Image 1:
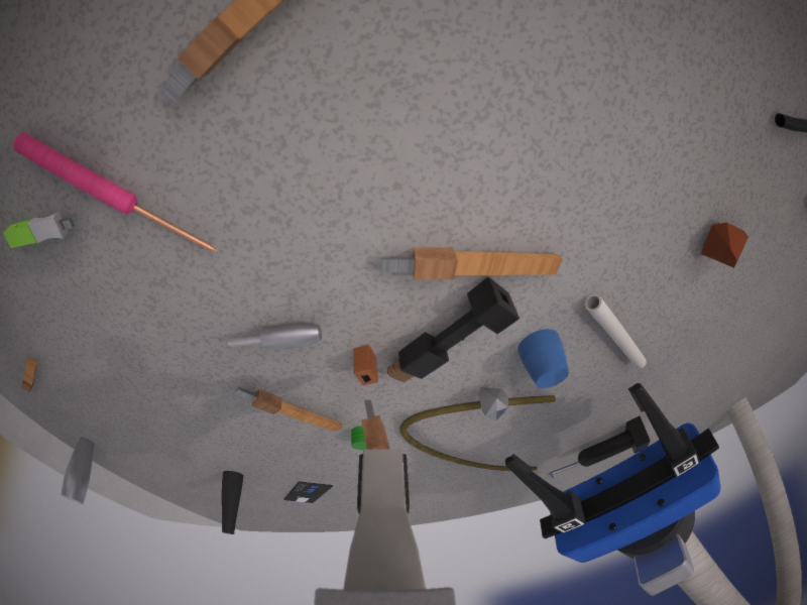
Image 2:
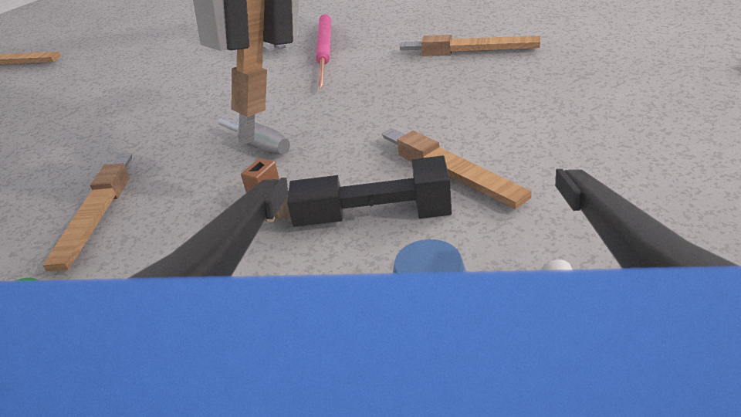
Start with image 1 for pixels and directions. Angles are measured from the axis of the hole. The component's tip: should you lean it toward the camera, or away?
toward

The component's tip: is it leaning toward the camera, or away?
away

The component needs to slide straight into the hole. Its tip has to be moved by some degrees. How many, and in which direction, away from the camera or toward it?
14.1 degrees, toward the camera.

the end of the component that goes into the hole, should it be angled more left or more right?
right

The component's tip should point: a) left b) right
b

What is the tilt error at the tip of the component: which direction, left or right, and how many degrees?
Left, 6.1°

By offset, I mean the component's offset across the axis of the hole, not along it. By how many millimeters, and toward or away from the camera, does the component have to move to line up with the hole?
1 mm toward the camera.

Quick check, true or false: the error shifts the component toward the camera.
False

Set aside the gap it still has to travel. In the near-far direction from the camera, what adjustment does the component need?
Move it nearer the camera.
